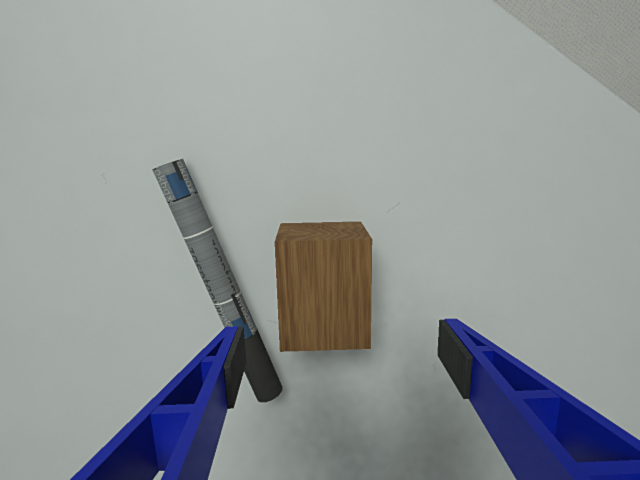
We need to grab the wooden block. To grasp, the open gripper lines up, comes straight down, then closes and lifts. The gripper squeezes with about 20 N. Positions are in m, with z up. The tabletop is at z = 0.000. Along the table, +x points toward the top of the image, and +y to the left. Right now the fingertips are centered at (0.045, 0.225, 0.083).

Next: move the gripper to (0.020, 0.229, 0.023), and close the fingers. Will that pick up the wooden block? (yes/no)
yes
